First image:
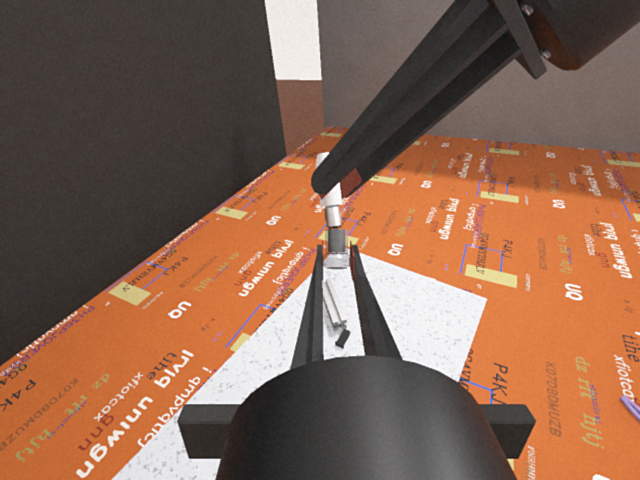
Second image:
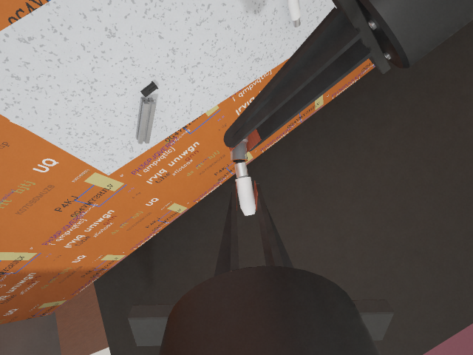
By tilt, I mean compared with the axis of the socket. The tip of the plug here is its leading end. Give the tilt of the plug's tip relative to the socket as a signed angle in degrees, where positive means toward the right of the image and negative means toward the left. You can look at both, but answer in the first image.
+8°
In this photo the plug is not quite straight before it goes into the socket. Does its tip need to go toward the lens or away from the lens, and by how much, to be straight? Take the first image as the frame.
Toward the lens, 4°
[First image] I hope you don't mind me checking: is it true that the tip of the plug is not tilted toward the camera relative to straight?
Yes
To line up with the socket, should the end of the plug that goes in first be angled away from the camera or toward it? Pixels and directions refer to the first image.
toward
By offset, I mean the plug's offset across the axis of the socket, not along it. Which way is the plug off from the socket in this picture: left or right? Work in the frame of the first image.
left
